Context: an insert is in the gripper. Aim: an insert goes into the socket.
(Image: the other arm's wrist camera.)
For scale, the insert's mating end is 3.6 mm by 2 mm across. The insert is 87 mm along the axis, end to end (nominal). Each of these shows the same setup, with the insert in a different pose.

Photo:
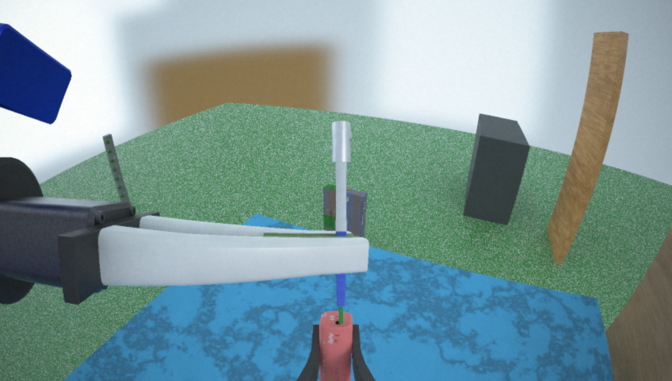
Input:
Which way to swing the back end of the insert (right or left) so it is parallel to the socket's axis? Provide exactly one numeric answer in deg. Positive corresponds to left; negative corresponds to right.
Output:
-1
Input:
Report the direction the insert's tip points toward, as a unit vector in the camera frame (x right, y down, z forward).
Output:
[0.00, 1.00, -0.04]

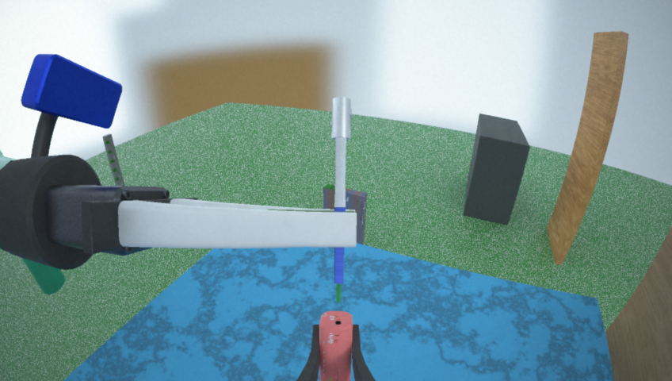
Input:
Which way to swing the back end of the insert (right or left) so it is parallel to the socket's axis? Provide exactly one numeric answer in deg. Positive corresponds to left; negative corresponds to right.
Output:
0
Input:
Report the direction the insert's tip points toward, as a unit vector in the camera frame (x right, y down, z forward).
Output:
[-0.01, 1.00, 0.00]

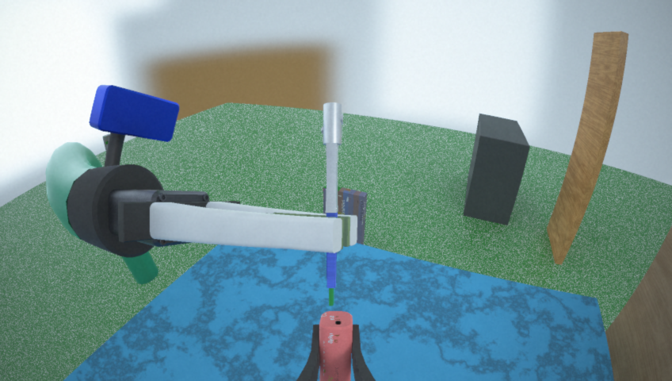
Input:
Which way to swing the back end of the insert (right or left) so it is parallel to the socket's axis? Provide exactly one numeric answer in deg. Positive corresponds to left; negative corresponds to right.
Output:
0
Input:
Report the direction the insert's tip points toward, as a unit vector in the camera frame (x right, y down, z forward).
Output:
[-0.01, 1.00, 0.00]

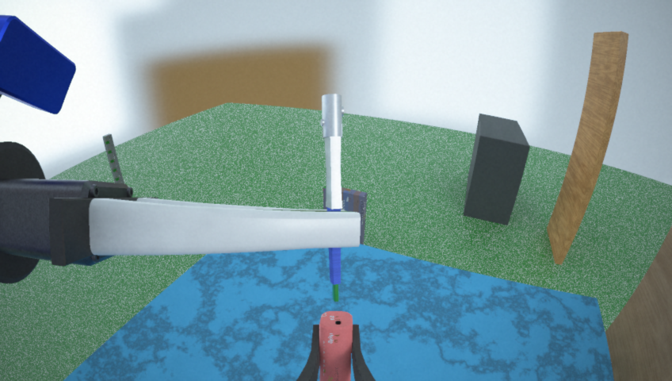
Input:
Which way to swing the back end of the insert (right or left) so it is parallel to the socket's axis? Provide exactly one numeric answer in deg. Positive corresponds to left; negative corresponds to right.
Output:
-2
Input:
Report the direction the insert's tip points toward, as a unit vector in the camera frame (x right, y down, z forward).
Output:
[0.02, 1.00, 0.08]

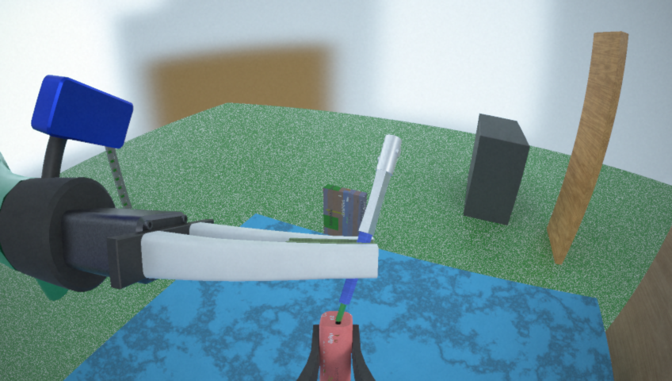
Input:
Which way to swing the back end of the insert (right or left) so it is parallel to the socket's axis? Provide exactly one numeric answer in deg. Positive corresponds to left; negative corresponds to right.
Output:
17
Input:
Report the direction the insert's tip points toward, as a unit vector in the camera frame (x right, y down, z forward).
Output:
[-0.30, 0.94, -0.15]

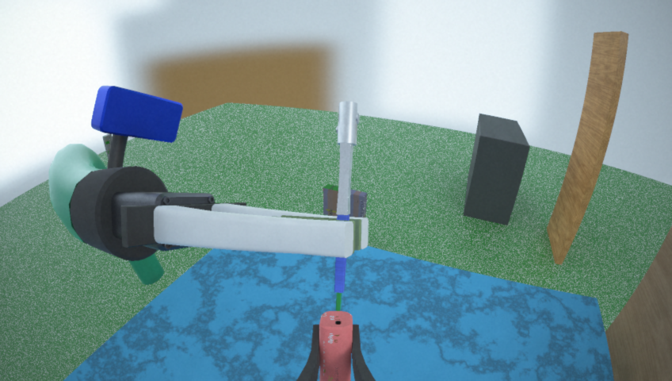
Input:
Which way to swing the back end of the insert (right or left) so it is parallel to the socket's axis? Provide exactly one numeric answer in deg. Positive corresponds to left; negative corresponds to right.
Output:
2
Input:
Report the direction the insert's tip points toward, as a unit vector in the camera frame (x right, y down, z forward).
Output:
[-0.05, 1.00, -0.01]

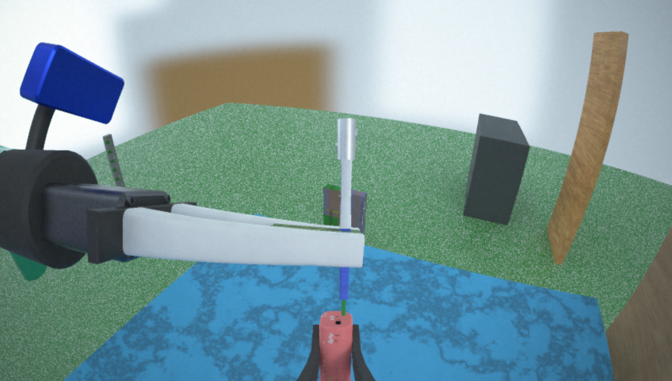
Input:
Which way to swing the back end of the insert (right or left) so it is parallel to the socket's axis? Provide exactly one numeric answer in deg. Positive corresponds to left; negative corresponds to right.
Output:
0
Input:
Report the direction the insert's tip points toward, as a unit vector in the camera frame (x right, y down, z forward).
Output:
[-0.01, 1.00, 0.05]

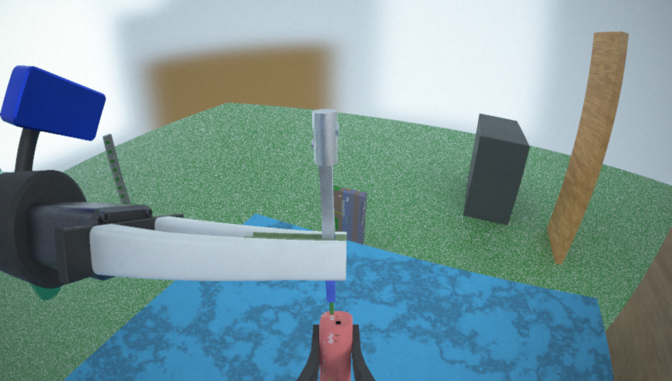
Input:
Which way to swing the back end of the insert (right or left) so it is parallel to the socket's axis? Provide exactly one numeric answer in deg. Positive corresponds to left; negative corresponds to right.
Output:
-2
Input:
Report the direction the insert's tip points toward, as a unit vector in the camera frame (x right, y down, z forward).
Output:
[0.02, 0.92, 0.40]
